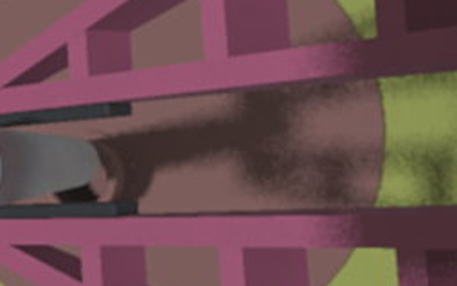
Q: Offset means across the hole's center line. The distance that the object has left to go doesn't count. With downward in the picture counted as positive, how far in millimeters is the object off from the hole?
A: -3.5 mm
